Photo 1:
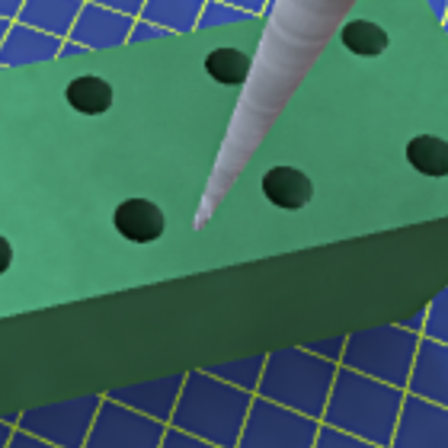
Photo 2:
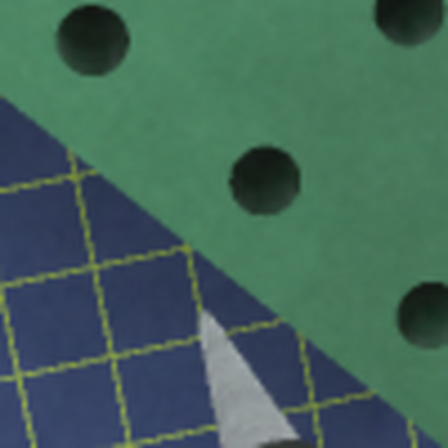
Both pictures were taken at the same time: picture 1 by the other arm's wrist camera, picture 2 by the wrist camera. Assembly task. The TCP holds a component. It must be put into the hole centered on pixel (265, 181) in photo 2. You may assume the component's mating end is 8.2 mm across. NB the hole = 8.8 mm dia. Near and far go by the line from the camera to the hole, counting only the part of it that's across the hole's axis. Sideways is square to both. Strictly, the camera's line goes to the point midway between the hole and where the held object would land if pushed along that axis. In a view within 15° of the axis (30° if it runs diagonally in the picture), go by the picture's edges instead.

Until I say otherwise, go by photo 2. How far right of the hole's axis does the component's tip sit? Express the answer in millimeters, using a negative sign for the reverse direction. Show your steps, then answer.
Tip at [204, 317], hole at [265, 181]
Gap along the axis ≈ 21.7 mm
Pushed straight in, it lands at [194, 264]
Its miss has a component of 71.1 px left
Scale that way ≈ 8.18 px/mm
Offset = 71.1 / 8.18 = 8.7 mm
So: -8.7
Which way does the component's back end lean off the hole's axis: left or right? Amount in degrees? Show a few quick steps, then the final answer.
Tip at [204, 317]
30 mm back along its center line: [244, 411]
If it were straight, that would be at [220, 413]
The difference has a component of 23.4 px right
At about 10.55 px/mm, that's 23.4 / 10.55 = 2.2 mm
Its back end leans asin(2.2 / 30) = 4° that way, so its tip points left
So: right, 4°
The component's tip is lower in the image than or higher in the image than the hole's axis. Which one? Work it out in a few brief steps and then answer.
Tip at [204, 317], hole at [265, 181]
Gap along the axis ≈ 21.7 mm
Pushed straight in, it lands at [194, 264]
Its miss has a component of 81.3 px down in the image
Scale that way ≈ 7.98 px/mm
Offset = 81.3 / 7.98 = 10.2 mm
So: lower
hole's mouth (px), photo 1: [139, 220]
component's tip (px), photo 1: [197, 225]
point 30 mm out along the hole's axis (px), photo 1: [178, 119]
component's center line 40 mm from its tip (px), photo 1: [295, 35]
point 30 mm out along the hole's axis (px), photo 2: [289, 245]
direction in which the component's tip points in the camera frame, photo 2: [-0.18, -0.13, 0.97]
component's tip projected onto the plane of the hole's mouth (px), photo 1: [166, 288]
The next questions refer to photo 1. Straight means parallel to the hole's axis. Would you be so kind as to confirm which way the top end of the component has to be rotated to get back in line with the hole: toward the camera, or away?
Toward
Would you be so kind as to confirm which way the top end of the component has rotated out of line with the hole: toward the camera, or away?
Away
